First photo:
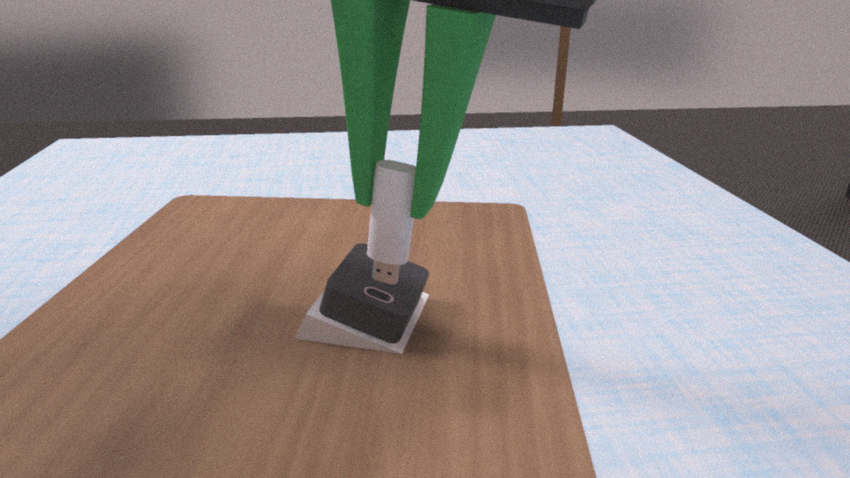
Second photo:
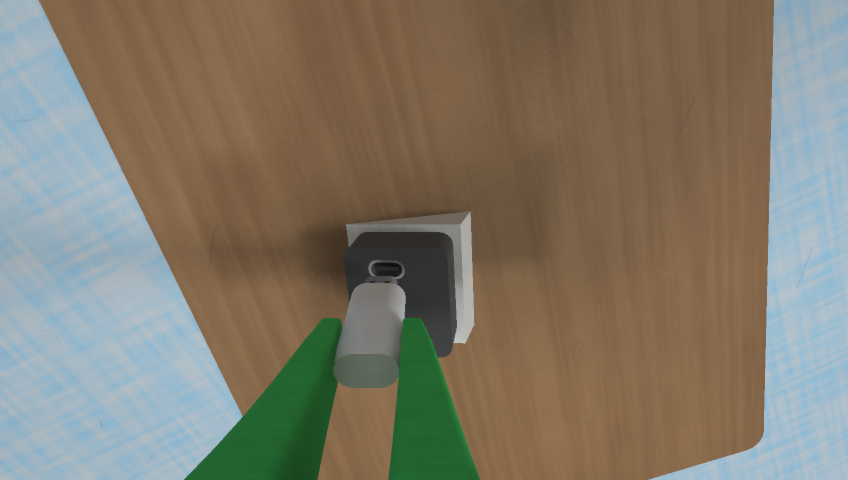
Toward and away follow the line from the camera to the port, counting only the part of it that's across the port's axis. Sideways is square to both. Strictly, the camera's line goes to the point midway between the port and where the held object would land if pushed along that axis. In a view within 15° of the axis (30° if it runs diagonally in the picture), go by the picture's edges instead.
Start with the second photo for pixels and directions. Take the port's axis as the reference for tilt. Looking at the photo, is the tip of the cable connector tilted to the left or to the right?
To the left.

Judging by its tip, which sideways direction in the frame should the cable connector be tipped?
Right

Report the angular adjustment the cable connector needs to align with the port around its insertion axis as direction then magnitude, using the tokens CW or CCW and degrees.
CCW 4

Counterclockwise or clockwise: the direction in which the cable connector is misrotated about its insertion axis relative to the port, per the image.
clockwise

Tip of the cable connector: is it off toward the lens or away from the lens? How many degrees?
Away from the lens, 6°

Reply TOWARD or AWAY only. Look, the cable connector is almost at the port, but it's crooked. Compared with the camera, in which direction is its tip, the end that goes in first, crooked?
AWAY

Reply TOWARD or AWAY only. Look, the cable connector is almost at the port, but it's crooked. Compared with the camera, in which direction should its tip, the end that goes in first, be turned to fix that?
TOWARD

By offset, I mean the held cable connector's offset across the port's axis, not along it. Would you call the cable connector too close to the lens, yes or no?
No

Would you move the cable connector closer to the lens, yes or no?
Yes

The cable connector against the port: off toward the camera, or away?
away
